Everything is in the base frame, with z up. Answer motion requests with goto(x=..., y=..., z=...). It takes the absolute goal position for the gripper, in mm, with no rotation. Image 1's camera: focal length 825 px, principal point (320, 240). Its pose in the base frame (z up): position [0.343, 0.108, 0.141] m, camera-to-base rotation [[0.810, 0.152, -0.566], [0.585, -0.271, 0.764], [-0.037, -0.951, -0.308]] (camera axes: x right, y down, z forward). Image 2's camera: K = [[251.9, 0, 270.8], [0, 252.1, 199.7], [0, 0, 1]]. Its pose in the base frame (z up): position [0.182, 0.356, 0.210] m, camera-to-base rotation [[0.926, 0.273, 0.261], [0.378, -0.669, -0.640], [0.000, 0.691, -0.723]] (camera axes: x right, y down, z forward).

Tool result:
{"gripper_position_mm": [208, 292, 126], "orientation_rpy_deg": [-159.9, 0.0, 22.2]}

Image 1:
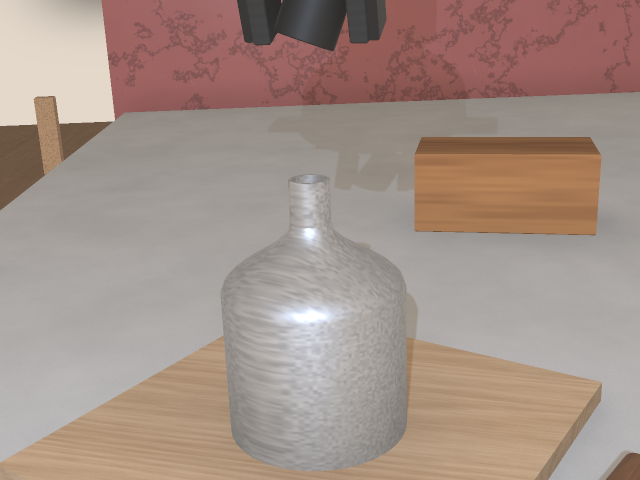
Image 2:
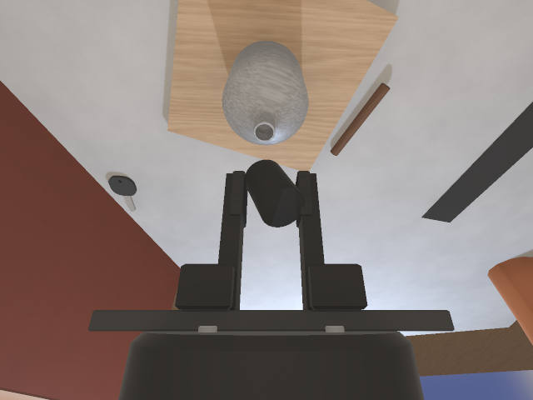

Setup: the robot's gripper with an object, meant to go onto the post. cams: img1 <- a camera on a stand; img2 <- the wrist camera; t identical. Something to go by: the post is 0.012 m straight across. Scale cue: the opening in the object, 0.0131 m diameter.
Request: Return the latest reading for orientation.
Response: [-159.9, 0.0, 22.2]

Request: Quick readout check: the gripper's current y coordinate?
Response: 292 mm

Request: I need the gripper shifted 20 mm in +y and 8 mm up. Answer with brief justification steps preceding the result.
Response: Now at [208, 292, 126]
Move by [0, 20, 8]
x: 208 + 0 = 208
y: 292 + 20 = 312
z: 126 + 8 = 134
So: goto(x=208, y=312, z=134)

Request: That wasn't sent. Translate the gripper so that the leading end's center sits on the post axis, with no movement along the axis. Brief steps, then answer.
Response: Now at [208, 292, 126]
Move by [-1, 0, 0]
x: 208 - 1 = 207
y: 292 + 0 = 292
z: 126 + 0 = 126
So: goto(x=207, y=292, z=126)
